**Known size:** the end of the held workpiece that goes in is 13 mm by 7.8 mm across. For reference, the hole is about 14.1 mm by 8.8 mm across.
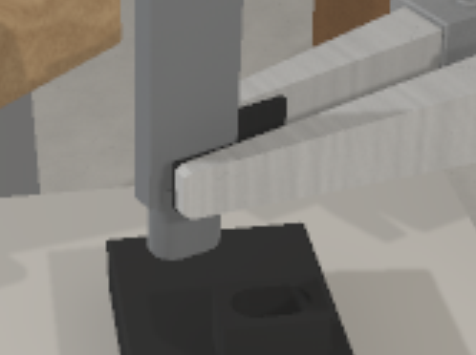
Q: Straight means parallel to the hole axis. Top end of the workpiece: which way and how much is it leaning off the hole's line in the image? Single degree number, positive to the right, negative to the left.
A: 2°
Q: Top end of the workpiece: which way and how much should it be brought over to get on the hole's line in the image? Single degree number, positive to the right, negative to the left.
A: -2°
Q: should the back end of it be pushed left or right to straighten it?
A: left
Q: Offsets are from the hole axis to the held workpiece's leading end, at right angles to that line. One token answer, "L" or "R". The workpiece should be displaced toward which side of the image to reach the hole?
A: R
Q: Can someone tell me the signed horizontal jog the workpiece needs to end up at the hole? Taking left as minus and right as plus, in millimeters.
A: +15 mm
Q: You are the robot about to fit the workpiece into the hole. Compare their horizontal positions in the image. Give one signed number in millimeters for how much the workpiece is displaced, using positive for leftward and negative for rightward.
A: +15 mm
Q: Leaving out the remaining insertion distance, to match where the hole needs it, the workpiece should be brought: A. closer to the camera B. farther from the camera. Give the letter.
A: A
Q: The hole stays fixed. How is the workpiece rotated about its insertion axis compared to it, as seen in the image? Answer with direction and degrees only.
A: counterclockwise 23 degrees
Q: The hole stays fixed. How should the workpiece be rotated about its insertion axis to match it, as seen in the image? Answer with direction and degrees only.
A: clockwise 23 degrees
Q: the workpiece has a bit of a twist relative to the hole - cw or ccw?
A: ccw
